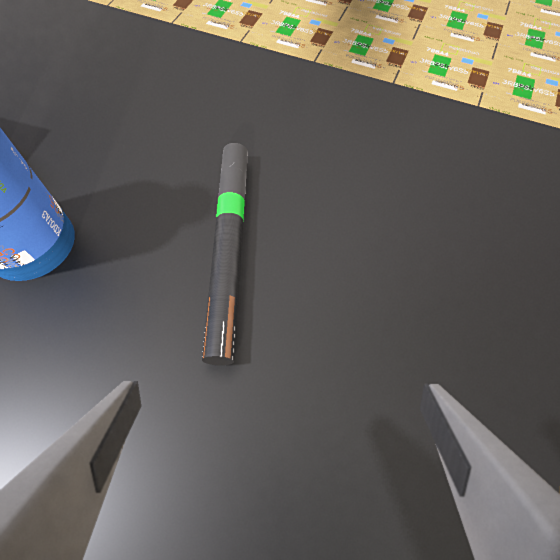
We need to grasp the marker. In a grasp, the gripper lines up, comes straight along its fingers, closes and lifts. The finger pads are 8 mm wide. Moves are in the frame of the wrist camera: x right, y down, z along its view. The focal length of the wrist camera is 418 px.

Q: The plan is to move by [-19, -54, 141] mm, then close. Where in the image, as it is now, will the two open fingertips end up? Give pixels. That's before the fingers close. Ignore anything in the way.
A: [187, 237] and [308, 238]

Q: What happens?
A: It's held firmly, and lifts cleanly.
